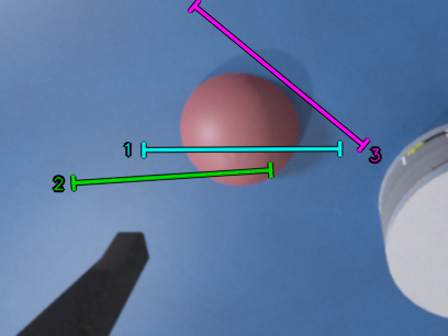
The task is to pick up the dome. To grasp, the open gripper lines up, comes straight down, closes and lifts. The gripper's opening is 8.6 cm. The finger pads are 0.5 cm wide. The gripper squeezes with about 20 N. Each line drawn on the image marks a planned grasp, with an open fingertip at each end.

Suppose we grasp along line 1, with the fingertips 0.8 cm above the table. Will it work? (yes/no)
yes
